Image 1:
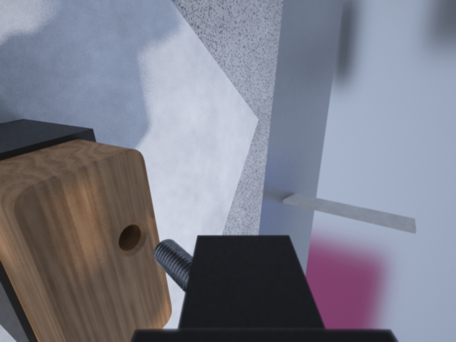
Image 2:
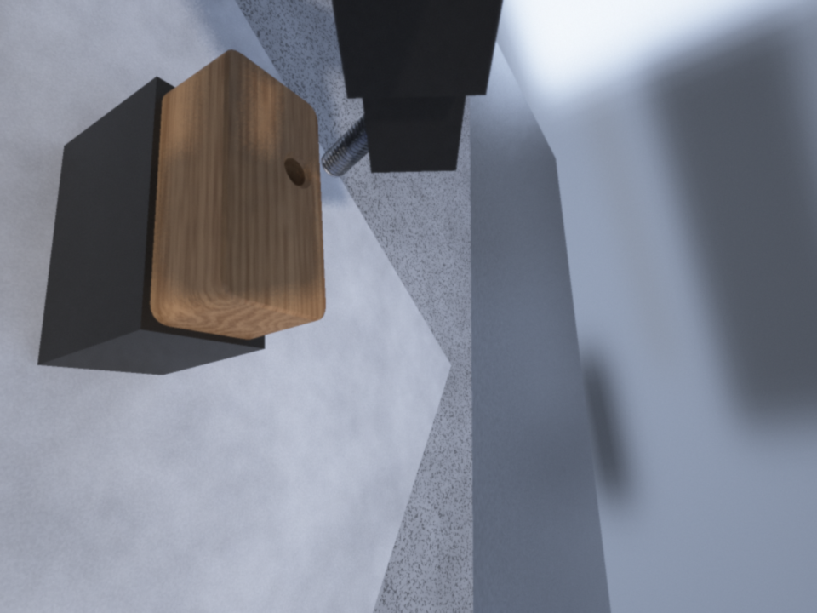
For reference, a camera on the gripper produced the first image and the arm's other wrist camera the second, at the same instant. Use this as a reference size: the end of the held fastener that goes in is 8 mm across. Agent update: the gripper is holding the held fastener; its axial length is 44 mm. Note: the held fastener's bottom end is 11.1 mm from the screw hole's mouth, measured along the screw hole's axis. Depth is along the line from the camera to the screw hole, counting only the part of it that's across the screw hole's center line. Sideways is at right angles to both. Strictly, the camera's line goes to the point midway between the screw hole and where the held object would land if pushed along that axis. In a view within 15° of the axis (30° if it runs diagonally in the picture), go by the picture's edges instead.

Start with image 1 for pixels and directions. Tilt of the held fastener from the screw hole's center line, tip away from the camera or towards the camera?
Away
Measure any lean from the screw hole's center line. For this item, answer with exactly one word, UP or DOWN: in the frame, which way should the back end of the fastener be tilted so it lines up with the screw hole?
UP
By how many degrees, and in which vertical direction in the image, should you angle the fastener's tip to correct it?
12° down
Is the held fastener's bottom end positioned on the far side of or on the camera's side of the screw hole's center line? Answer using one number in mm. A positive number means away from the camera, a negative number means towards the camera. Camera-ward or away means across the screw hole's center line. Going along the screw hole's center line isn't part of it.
3.0
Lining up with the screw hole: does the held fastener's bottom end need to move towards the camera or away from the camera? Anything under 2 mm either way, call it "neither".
Towards
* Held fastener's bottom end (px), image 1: x=164, y=250
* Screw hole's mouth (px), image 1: x=133, y=238
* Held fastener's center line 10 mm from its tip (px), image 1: x=181, y=266
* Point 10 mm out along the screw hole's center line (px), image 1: x=155, y=248
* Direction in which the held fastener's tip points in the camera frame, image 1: [-0.64, -0.23, 0.74]
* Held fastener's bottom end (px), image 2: x=332, y=165
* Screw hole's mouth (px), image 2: x=298, y=170
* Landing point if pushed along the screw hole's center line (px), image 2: x=303, y=179
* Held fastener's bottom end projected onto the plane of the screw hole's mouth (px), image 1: x=139, y=240
